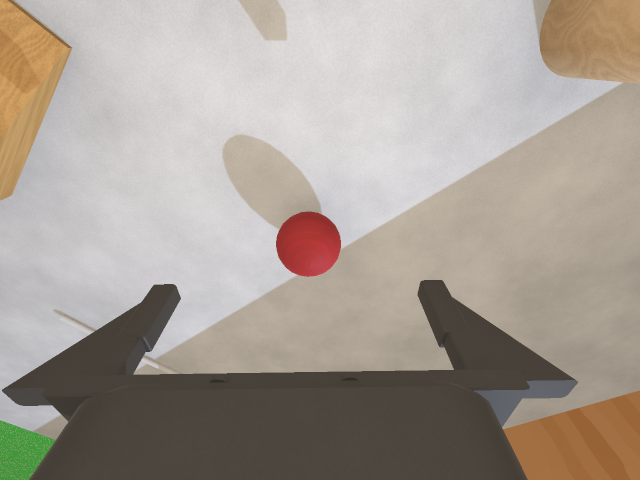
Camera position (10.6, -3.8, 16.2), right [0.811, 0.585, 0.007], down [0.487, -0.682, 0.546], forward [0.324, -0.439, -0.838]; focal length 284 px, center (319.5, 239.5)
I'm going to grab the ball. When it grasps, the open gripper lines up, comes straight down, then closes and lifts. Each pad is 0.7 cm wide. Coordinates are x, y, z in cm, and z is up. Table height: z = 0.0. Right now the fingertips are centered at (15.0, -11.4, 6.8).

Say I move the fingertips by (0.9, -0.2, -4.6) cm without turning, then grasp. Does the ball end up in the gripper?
Yes.

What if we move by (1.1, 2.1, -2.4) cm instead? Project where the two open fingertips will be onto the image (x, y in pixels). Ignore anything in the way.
(236, 240) and (451, 237)

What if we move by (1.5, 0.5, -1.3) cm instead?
(223, 280) and (439, 277)

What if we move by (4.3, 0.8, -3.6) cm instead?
(281, 271) and (462, 269)

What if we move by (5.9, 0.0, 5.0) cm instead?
(279, 456) and (572, 452)

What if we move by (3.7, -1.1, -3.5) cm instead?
(255, 288) and (430, 285)

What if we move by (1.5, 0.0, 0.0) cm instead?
(210, 305) and (441, 301)

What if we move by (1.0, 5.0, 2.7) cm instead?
(234, 268) and (593, 262)

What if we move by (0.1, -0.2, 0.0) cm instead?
(180, 295) and (417, 291)
